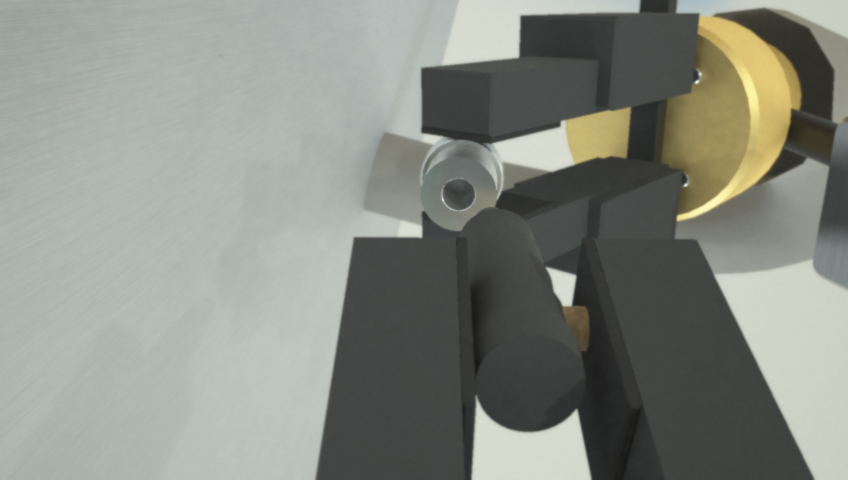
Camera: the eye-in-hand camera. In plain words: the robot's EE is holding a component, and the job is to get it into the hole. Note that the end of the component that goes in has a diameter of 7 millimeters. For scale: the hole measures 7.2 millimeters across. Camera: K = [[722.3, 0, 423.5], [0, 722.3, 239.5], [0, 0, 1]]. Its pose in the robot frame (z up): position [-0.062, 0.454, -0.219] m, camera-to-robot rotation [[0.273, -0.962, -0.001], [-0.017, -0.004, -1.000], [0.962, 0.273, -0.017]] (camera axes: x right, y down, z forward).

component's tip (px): (490, 223)
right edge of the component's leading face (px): (508, 225)
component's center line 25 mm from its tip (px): (501, 268)
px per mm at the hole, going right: 4.6
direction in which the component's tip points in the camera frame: [0.01, -0.32, 0.95]
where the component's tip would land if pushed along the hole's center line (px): (491, 200)
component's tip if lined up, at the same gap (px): (454, 217)

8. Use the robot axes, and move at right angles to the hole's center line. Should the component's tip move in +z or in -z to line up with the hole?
-z

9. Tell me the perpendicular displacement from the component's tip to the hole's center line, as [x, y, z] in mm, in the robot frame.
[-0.7, -0.2, -7.2]

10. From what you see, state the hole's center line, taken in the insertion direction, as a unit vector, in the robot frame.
[0.33, -0.94, -0.01]

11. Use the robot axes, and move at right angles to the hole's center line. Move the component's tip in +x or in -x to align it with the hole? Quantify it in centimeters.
0.07 cm -x

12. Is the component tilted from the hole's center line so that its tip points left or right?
left

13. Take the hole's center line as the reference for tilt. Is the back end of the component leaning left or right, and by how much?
Right, 4.6°
